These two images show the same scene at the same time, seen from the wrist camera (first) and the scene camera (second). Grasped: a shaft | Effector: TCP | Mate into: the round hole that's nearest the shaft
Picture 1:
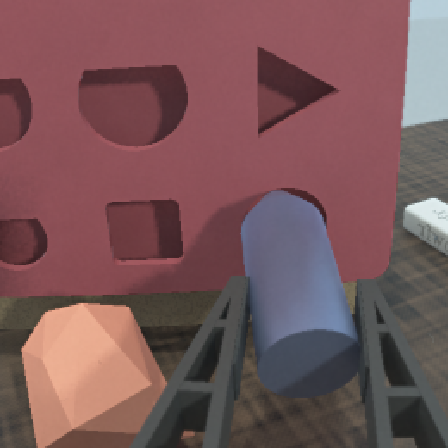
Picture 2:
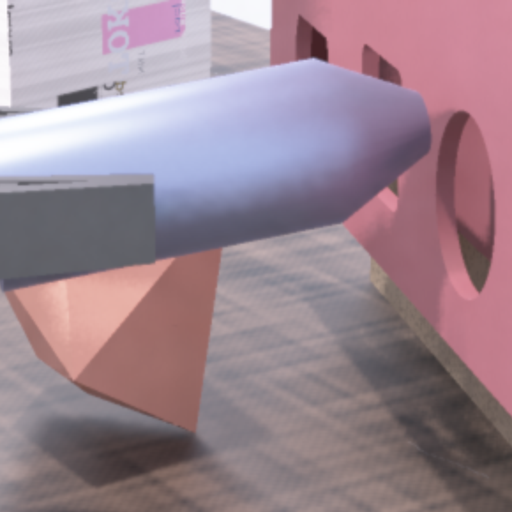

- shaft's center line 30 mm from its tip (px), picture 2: (205,165)
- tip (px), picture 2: (421,122)
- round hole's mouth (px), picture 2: (464,205)
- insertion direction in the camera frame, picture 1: [-0.13, -0.41, 0.90]
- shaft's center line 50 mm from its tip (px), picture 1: (303,332)
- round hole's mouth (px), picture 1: (285,226)
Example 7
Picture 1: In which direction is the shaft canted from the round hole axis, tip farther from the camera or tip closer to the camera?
closer
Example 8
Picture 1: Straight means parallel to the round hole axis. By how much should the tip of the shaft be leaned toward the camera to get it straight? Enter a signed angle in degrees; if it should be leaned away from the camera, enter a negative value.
-8°
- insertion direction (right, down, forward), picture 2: [0.98, -0.08, 0.18]
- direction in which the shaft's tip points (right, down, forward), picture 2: [0.97, -0.21, 0.12]
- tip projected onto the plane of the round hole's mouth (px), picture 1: (274,193)
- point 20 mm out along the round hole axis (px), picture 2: (321,214)
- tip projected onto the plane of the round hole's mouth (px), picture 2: (461,120)
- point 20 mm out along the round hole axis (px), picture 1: (294,262)
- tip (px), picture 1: (276,202)
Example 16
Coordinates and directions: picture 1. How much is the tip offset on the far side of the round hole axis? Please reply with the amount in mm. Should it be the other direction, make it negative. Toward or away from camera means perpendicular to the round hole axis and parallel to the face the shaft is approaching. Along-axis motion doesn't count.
-11.4
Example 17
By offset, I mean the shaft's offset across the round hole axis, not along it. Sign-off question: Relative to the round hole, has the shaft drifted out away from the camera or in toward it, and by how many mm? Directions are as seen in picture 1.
In toward the camera, 11.4 mm
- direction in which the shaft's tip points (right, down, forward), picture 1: [-0.14, -0.53, 0.84]
